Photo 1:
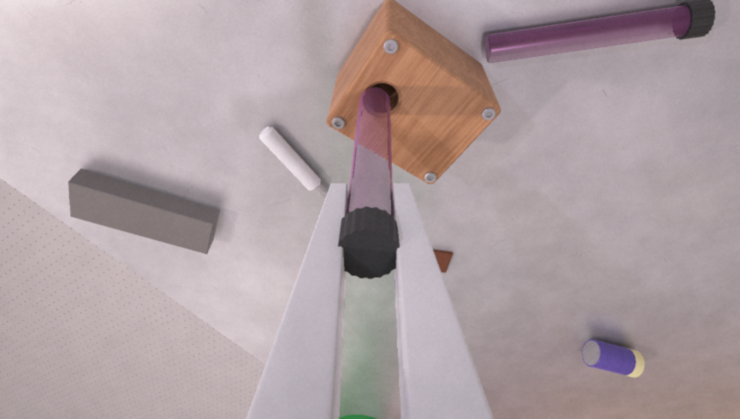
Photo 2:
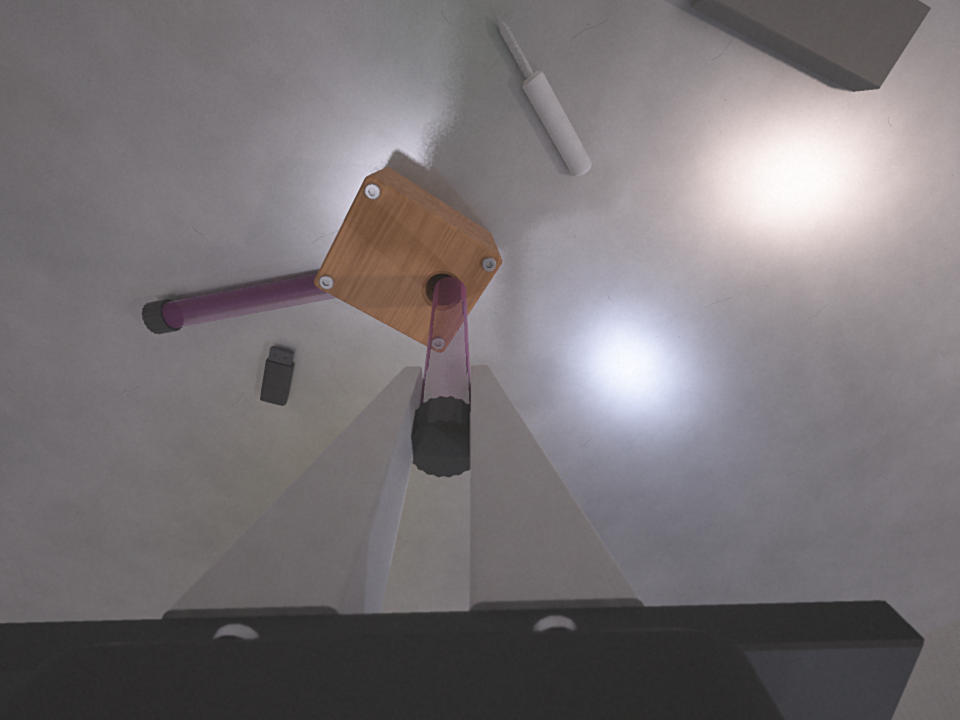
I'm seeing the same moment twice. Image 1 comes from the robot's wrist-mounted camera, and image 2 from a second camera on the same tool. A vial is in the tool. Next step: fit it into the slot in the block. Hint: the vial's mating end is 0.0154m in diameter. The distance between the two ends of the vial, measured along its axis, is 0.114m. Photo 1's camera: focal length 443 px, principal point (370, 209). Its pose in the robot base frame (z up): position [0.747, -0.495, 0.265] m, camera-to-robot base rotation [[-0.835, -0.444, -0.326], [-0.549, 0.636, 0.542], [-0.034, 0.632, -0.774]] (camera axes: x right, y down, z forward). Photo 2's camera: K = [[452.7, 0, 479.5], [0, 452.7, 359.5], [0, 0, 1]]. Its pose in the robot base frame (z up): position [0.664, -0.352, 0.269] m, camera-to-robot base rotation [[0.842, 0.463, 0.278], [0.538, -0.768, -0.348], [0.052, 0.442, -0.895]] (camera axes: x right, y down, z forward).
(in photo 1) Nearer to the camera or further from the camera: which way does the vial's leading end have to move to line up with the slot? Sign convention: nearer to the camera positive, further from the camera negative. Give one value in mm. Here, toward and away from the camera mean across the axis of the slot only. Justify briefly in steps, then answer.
Photo 1: tip at (374, 101), slot at (382, 99)
Photo 2: tip at (450, 291), slot at (442, 290)
Let g be the gap along the axis, d the offset away from photo 1's camera, and s the offset to the right in photo 1
s ≈ -3.8 mm
In photo 1 it looks 0.9 mm out along the axis: 0.43 g + 0.9 d + 0.02 s = 0.9
In photo 2 it looks -0.1 mm out along the axis: 0.3 g - 0.95 d + 0.09 s = -0.1
Solving: g = 1.7 mm, d = 0.3 mm
Answer: +0.3
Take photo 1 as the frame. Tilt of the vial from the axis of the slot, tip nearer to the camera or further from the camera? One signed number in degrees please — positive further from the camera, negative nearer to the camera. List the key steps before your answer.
Tip at (374, 101)
50 mm back along its center line: (372, 149)
If it were straight, that would be at (371, 155)
The difference has a component of 5.9 px nearer to the camera
At about 2.09 px/mm, that's 5.9 / 2.09 = 2.8 mm
Its tail end leans asin(2.8 / 50) = 3° that way, so its tip points further from the camera
Answer: +3
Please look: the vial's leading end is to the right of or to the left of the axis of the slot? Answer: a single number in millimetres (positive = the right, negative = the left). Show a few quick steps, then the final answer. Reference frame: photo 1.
Tip at (374, 101), slot at (382, 99)
Gap along the axis ≈ 1.7 mm
Pushed straight in, it lands at (374, 100)
Its miss has a component of 7.7 px to the left
Scale that way ≈ 1.99 px/mm
Offset = 7.7 / 1.99 = 3.9 mm
Answer: -3.9
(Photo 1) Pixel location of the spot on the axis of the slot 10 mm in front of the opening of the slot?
(382, 109)
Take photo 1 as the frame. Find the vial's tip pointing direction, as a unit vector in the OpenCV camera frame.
[0.03, -0.59, 0.81]
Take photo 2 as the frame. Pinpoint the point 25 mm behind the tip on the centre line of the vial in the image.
(449, 312)
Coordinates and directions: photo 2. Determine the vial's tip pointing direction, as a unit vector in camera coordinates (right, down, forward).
[-0.04, -0.49, 0.87]
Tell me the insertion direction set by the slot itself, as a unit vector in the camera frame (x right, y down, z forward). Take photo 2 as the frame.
[-0.05, -0.44, 0.90]
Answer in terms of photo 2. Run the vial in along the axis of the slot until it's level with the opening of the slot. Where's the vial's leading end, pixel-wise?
(450, 290)
